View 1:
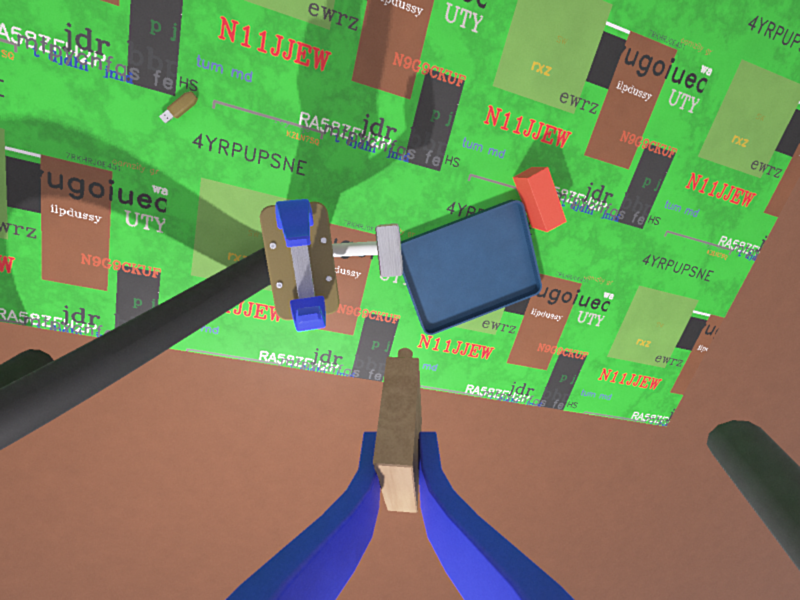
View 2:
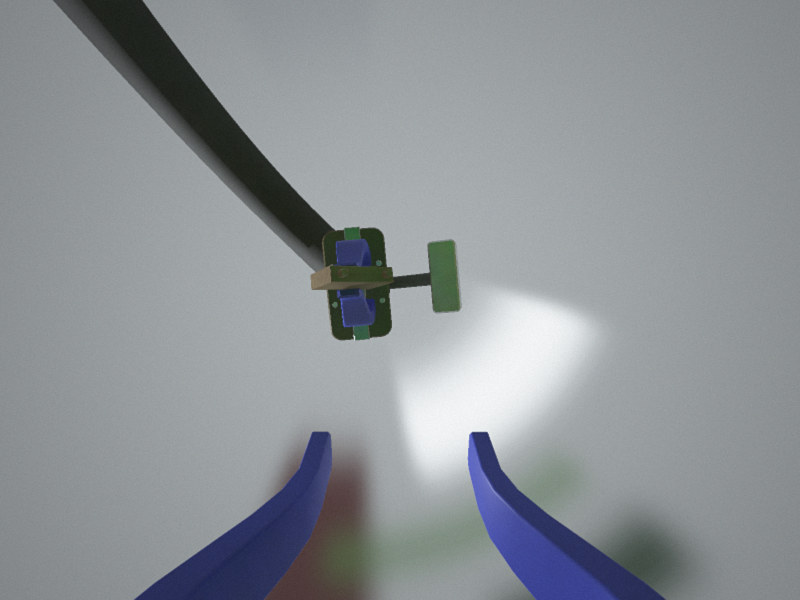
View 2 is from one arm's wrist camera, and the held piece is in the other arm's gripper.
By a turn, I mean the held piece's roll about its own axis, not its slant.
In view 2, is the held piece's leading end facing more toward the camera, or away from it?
toward
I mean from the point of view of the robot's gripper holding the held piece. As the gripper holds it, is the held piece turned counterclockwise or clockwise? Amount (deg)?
4 deg counterclockwise
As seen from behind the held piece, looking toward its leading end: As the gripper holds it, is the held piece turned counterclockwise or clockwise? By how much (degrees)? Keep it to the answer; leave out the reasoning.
4 deg counterclockwise
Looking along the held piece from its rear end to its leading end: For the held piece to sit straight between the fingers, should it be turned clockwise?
yes
